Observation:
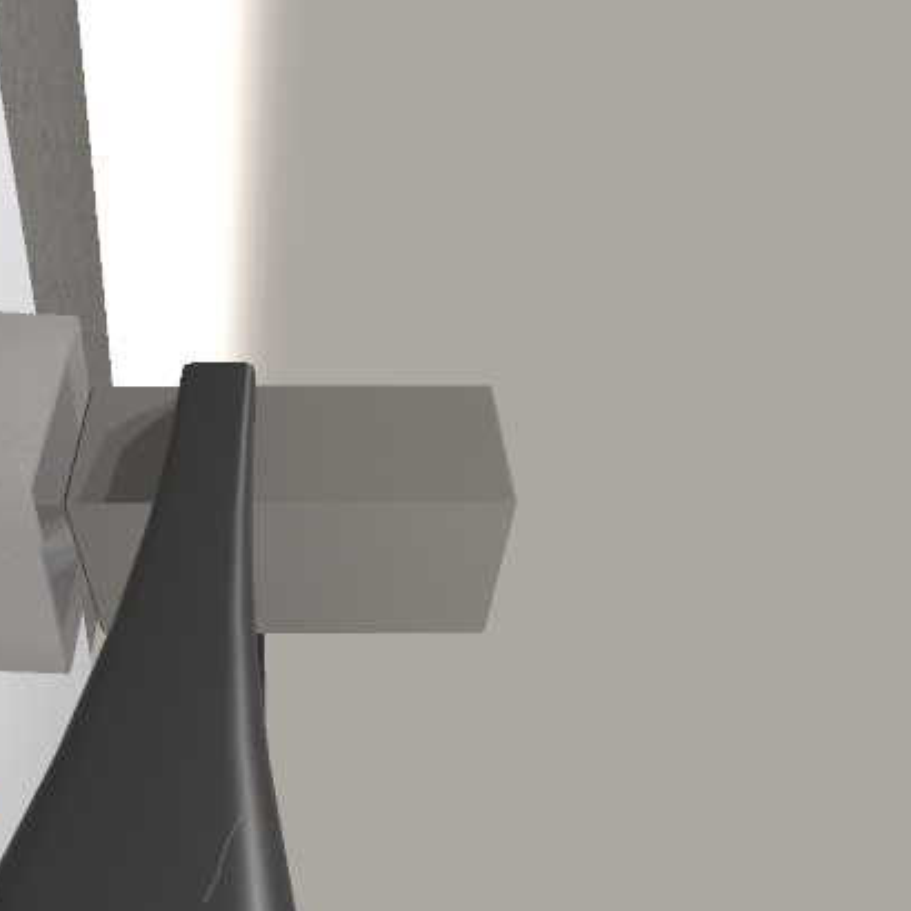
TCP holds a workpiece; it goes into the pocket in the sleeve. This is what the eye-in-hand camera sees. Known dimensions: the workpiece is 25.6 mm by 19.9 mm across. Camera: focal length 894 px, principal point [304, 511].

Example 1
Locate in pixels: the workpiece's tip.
[95, 513]
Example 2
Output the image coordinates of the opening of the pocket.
[73, 500]
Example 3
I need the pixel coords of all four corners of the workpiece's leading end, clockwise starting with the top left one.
[90, 391], [121, 521], [101, 629], [62, 503]
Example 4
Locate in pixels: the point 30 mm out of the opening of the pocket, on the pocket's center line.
[307, 512]
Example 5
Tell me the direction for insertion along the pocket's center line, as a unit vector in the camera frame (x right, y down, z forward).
[-1.00, -0.05, -0.06]
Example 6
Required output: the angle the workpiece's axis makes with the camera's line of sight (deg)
77°
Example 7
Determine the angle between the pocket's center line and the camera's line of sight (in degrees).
79°
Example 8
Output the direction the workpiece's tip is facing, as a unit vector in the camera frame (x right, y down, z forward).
[-1.00, 0.00, 0.00]
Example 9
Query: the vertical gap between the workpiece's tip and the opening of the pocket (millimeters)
2.7 mm
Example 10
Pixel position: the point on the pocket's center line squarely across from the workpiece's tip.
[94, 501]
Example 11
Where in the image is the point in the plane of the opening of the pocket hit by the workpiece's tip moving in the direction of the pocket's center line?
[74, 512]
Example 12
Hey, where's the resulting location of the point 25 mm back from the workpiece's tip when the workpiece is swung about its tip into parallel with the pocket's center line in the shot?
[289, 523]
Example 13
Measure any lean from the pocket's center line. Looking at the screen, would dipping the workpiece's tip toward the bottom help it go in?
No
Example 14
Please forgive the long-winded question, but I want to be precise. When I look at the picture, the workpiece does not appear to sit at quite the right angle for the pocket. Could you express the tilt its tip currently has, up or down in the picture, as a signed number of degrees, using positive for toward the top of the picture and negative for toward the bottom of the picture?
-3°
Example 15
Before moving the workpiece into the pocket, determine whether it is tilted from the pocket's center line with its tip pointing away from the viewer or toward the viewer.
Away
